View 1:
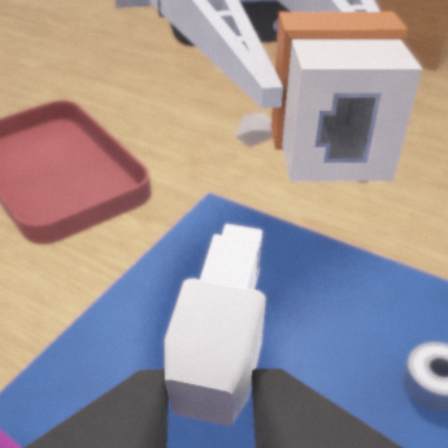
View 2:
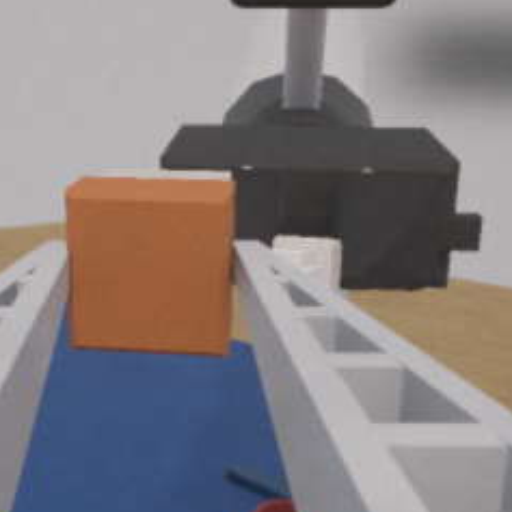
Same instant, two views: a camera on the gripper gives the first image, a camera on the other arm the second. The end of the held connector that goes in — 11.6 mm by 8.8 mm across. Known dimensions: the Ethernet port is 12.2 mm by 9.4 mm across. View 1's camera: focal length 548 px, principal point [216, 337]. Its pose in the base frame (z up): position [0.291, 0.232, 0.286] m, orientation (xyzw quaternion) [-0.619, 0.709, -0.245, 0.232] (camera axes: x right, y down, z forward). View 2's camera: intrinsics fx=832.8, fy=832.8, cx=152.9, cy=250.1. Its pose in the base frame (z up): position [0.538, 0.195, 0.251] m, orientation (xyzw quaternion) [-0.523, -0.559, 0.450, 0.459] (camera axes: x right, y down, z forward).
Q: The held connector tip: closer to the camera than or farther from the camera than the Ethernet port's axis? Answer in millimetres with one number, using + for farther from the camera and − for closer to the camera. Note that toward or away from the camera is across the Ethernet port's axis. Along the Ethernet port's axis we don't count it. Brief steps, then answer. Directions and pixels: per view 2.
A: View 2: tip at [284, 278], Ethernet port at [170, 230]
View 1: tip at [243, 247], Ethernet port at [351, 129]
Let g be the gap along the axis, d the offset away from view 2's camera, and s the offset to the right in view 2
s ≈ 23.6 mm
In view 2 it looks 2.2 mm out along the axis: 0.26 g - 0.92 d + 0.28 s = 2.2
In view 1 it looks 10.1 mm out along the axis: 0.47 g + 0.83 d - 0.31 s = 10.1
Solving: g = 19.1 mm, d = 10.2 mm
So: +10.2

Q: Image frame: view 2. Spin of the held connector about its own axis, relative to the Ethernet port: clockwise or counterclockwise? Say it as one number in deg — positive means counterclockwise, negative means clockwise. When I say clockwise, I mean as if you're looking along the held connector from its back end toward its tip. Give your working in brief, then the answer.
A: Across its tip, its midline runs from [282, 306] to [286, 250]
Matched to the Ethernet port, that would run from [282, 306] to [286, 250]
So it's rolled about 0°
So: 0

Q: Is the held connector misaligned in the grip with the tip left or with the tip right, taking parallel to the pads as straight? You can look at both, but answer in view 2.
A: left

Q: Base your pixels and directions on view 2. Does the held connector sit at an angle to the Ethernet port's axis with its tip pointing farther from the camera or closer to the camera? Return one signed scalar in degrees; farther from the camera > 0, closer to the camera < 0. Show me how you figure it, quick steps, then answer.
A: Tip at [284, 278]
30 mm back along its center line: [313, 275]
If it were straight, that would be at [283, 243]
The difference has a component of 23.6 px farther from the camera
At about 4.01 px/mm, that's 23.6 / 4.01 = 5.9 mm
Its back end leans asin(5.9 / 30) = 11° that way, so its tip points closer to the camera
So: -11

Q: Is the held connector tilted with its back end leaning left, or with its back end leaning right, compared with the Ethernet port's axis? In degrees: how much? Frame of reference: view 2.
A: 17° right

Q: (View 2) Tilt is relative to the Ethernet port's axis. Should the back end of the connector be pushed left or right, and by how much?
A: Left, 17°
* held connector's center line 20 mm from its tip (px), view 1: [218, 336]
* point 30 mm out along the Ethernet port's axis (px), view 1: [386, 214]
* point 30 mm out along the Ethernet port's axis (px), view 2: [187, 198]
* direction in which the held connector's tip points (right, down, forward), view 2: [-0.38, 0.00, -0.93]
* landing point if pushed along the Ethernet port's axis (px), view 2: [285, 308]
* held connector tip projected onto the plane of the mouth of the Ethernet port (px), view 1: [239, 194]

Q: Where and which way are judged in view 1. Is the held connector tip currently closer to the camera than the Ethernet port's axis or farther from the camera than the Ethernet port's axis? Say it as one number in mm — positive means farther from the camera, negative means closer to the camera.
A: +7.0

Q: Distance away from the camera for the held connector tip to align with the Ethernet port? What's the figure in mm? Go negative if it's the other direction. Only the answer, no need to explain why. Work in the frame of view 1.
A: -7.0
